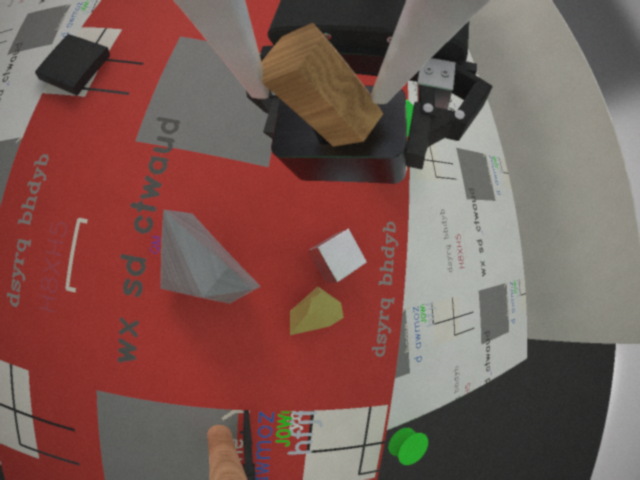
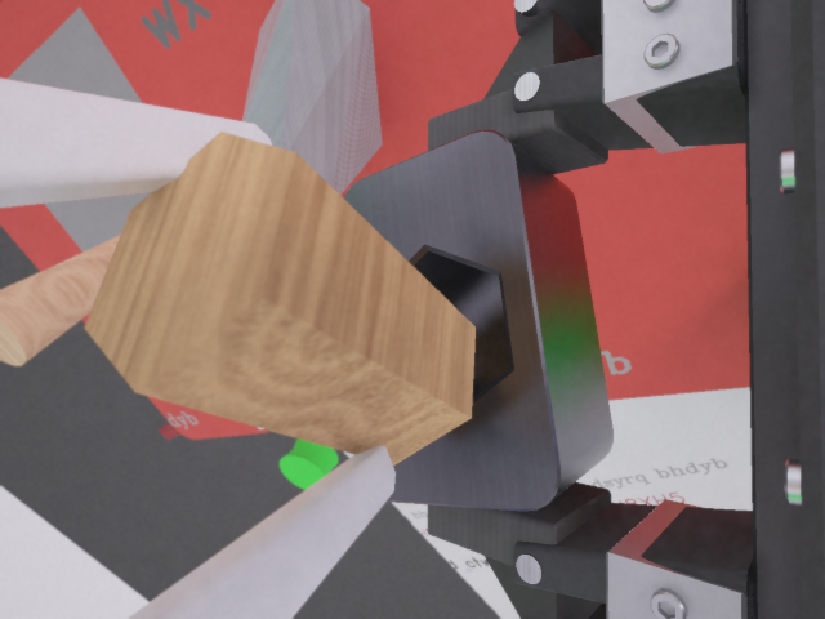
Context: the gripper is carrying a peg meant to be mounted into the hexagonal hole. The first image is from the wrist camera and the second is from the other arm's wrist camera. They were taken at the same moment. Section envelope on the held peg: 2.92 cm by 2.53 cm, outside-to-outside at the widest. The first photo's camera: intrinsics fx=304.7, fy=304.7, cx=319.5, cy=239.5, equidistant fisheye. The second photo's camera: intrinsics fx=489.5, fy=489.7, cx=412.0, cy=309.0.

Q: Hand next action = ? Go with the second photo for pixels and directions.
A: Tilt the peg's tail end 20° toward the bottom of the picture and 6° to the far side, pivoting on its leading end. Shift the peg 7 mm toward the top of the picture and 3 mm to the near side. Then guide it straight in.

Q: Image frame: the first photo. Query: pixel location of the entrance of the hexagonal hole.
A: x=340, y=117

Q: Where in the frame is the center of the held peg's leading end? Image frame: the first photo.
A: x=352, y=119

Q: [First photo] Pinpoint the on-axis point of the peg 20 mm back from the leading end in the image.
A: x=326, y=91

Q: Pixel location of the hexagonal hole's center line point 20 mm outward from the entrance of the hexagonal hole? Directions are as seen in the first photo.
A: x=329, y=93

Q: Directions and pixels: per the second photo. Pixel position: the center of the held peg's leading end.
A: x=403, y=375

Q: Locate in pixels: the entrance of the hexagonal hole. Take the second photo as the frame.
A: x=435, y=332

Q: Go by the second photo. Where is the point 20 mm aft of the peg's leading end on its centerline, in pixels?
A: x=330, y=332

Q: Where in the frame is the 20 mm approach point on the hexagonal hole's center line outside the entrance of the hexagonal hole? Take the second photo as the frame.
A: x=358, y=331

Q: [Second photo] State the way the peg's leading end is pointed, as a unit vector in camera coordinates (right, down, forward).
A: [0.48, 0.39, 0.79]

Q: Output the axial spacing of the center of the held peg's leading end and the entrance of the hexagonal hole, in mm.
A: 5

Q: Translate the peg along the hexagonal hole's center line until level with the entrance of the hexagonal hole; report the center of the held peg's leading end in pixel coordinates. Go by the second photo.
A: x=420, y=373

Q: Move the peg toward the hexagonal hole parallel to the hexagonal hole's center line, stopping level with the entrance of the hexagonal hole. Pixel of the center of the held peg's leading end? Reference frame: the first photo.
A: x=354, y=125
